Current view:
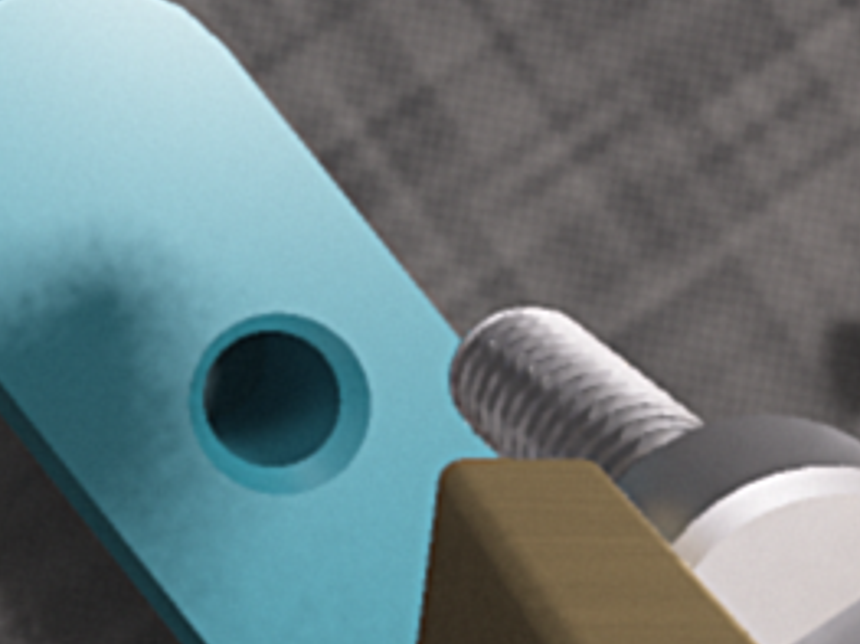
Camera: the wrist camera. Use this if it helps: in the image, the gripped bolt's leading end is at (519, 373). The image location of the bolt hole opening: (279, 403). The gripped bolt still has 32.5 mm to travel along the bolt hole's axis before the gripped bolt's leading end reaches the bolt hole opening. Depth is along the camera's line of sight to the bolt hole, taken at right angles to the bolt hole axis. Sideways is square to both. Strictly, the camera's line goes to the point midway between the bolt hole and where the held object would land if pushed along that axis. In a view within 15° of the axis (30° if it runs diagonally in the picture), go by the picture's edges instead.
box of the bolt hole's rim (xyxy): [210, 334, 349, 473]
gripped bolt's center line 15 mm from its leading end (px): (670, 506)
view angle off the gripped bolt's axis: 34°

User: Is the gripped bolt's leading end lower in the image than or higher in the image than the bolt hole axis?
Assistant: higher
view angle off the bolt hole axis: 24°

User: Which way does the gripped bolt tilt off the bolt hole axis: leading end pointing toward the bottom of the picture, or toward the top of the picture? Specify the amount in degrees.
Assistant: 10° up

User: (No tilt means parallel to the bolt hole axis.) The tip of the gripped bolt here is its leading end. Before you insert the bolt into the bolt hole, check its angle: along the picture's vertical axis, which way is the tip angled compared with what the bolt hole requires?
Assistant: Up

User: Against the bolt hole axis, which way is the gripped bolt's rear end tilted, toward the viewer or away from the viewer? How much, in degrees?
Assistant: 6° away

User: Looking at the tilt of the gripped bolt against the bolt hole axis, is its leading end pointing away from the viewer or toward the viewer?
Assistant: toward
